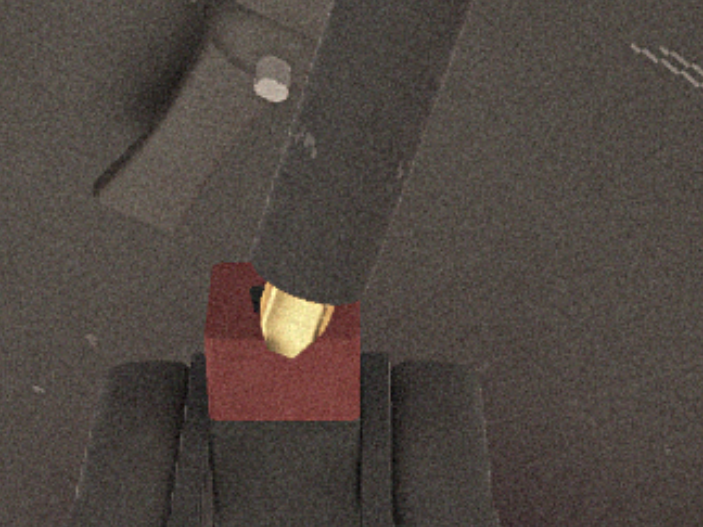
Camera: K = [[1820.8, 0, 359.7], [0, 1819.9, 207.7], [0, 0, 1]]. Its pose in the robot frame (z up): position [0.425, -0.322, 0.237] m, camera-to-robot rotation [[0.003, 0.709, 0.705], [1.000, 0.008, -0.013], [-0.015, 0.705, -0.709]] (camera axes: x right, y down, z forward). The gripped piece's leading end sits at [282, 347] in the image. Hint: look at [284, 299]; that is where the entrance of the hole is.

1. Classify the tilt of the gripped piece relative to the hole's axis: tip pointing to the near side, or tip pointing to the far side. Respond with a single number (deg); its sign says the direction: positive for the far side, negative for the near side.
-3

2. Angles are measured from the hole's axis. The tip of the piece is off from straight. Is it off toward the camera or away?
toward

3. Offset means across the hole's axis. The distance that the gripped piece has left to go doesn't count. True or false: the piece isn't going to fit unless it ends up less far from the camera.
False

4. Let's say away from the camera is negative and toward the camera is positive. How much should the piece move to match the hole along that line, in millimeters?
-9.6 mm

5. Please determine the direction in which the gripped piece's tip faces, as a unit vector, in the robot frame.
[0.92, -0.30, 0.26]

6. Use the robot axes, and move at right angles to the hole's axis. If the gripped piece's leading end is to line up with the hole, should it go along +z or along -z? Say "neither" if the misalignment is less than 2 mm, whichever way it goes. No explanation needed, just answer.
-z

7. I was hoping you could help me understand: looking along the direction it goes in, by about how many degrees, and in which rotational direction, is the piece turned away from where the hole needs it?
9° clockwise

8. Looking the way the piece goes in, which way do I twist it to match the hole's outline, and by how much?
Counterclockwise, 9°

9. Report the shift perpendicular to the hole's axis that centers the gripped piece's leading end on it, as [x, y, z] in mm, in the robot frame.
[2.0, -0.4, -9.4]
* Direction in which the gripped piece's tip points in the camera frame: [-0.30, 0.83, 0.46]
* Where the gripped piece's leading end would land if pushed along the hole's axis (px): [283, 382]
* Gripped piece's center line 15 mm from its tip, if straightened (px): [276, 153]
